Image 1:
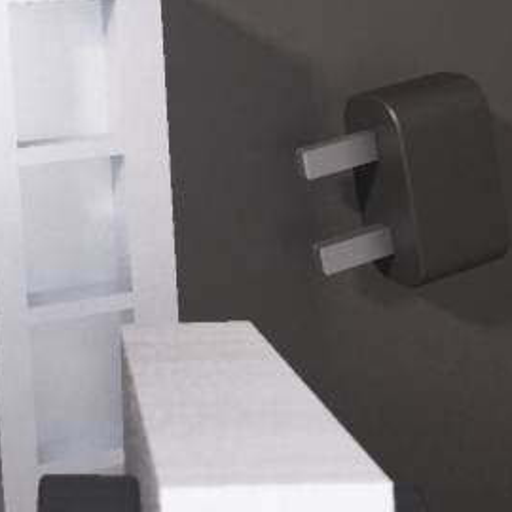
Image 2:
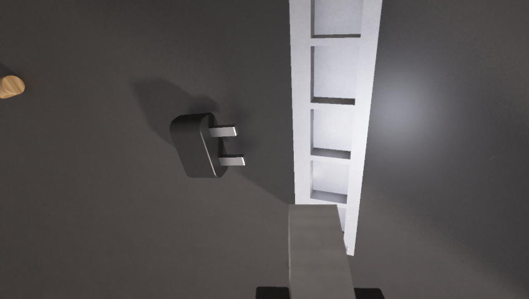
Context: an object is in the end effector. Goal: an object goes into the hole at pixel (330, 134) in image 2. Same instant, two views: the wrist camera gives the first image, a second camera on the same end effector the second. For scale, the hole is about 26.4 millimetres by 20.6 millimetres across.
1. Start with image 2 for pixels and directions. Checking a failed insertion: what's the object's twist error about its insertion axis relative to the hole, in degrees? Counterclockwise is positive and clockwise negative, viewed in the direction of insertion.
-3°
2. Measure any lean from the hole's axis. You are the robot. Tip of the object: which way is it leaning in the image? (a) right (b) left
b
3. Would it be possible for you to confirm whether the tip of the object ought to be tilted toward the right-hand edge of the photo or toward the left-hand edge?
It ought to be tilted toward the right-hand edge.
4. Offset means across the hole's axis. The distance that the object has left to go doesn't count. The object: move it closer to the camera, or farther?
Closer
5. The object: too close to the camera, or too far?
Too far
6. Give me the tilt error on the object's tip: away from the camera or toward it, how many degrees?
Toward the camera, 4°
